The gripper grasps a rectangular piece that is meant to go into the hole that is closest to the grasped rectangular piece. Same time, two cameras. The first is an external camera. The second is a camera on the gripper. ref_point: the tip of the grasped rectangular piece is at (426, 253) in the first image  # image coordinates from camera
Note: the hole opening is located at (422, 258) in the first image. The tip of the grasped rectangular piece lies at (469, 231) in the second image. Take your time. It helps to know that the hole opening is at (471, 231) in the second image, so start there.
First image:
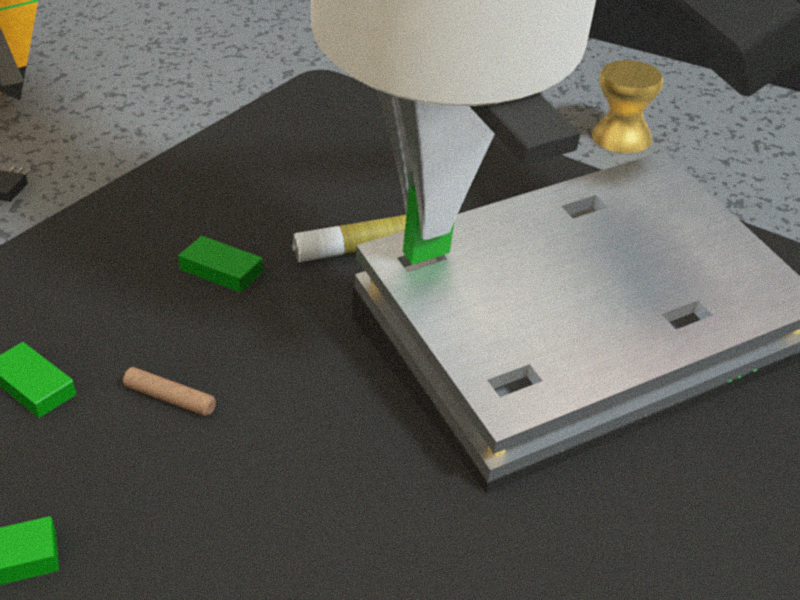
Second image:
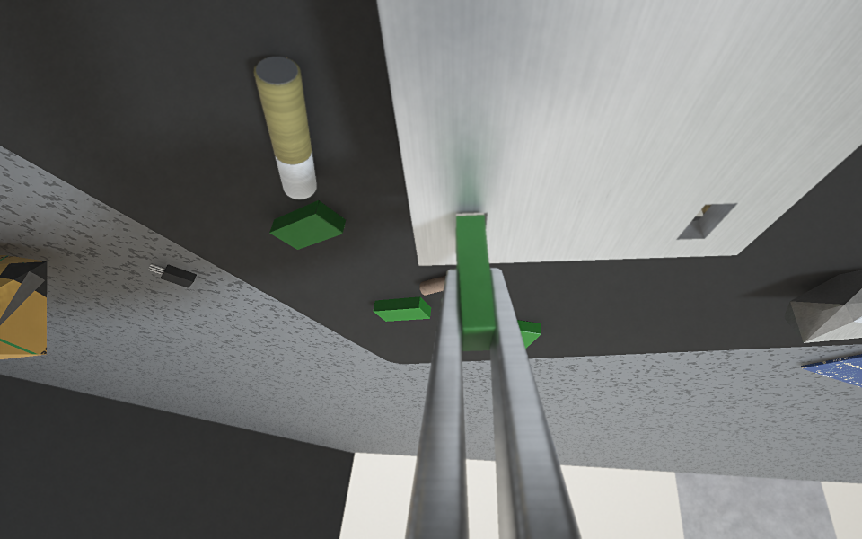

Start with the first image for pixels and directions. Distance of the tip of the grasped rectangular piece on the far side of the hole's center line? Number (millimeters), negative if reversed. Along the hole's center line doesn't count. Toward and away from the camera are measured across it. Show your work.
The first image: tip at (426, 253), hole at (422, 258)
The second image: tip at (469, 231), hole at (471, 231)
Let g be the gap along the axis, d the offset away from the first image's camera, and s the offset to the right in the first image
s ≈ 1.1 mm
In the first image it looks 1.9 mm out along the axis: 0.73 g + 0.68 d = 1.9
In the second image it looks 0.1 mm out along the axis: 0.83 g - 0.33 d - 0.44 s = 0.1
Solving: g = 1.3 mm, d = 1.4 mm
Final answer: 1.4
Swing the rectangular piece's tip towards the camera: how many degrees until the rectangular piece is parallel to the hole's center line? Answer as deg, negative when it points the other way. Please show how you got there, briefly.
Tip at (426, 253)
10 mm back along its center line: (429, 229)
If it were straight, that would be at (428, 229)
The difference has a component of 0.2 px closer to the camera
At about 2.15 px/mm, that's 0.2 / 2.15 = 0.1 mm
Its rear end leans asin(0.1 / 10) = 1° that way, so its tip points farther from the camera
Final answer: 1
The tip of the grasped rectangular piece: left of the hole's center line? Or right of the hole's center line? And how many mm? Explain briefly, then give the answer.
Tip at (426, 253), hole at (422, 258)
Gap along the axis ≈ 1.2 mm
Pushed straight in, it lands at (425, 255)
Its miss has a component of 3.4 px right
Scale that way ≈ 3.16 px/mm
Offset = 3.4 / 3.16 = 1.1 mm
Final answer: Right, 1.1 mm
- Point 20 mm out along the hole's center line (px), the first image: (427, 210)
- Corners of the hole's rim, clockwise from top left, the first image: (396, 257), (436, 245), (447, 259), (407, 272)
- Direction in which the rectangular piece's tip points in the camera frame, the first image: [-0.07, 0.69, 0.72]
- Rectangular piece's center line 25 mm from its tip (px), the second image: (476, 331)
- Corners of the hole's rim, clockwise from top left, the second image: (456, 213), (487, 212), (484, 246), (456, 247)
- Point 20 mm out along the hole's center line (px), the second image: (475, 306)
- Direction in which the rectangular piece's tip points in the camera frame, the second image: [-0.02, -0.88, 0.48]
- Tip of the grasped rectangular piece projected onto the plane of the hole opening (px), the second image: (468, 227)
